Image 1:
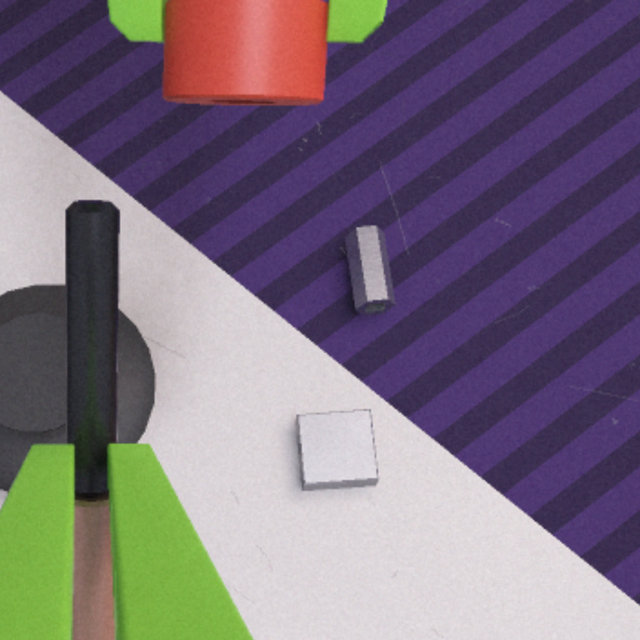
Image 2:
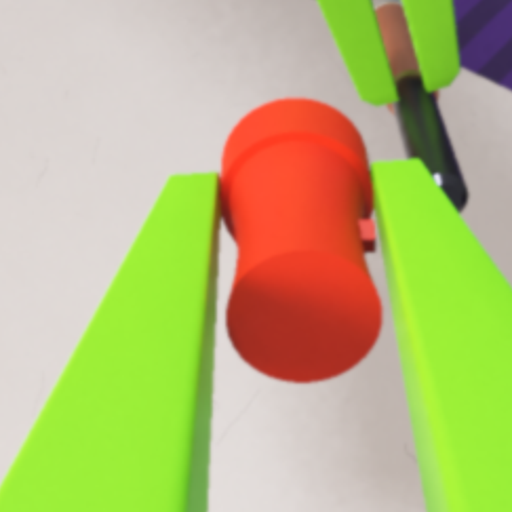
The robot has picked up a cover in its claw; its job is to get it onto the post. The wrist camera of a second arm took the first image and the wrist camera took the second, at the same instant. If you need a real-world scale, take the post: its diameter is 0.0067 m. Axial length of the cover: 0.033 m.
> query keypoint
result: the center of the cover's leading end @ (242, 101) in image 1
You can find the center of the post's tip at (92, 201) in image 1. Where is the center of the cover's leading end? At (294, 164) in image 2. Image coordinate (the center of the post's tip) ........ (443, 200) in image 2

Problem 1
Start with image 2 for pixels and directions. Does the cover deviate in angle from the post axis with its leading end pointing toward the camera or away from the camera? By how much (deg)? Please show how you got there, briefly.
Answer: If it were straight, the cover would be seen about 24° from end-on
It's seen about 26° from end-on
Its back end leans 26 - 24 = 2° away from the camera, so its leading end points toward the camera
Answer: toward, 2°

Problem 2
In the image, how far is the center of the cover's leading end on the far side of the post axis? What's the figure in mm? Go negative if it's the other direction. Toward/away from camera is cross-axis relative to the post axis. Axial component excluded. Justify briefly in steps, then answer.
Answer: Image 2: leading end at (294, 164), post at (443, 200)
Image 1: leading end at (242, 101), post at (92, 201)
Let g be the gap along the axis, d the offset away from image 2's camera, and s the offset to the right in image 2
s ≈ -17.1 mm
In image 2 it looks -9.1 mm out along the axis: 0.44 g + 0.89 d + 0.1 s = -9.1
In image 1 it looks 10.5 mm out along the axis: 1.0 g + 0.08 d + 0.01 s = 10.5
Solving: g = 11.8 mm, d = -14.1 mm
Answer: -14.1

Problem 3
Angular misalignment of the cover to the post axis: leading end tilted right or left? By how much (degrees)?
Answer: 0°

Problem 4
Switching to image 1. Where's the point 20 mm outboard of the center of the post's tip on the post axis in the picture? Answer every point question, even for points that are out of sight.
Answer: (93, 26)

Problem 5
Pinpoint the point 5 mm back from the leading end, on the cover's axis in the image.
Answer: (244, 51)

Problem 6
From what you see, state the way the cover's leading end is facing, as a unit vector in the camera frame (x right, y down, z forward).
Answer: [-0.02, 0.96, 0.29]

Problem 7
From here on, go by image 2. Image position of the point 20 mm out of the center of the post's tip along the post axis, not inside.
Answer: (466, 274)

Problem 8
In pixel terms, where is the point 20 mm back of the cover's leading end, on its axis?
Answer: (299, 249)

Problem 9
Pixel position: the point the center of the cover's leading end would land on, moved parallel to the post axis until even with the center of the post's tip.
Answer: (292, 126)

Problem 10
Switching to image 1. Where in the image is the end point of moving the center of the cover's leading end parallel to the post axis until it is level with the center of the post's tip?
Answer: (236, 214)
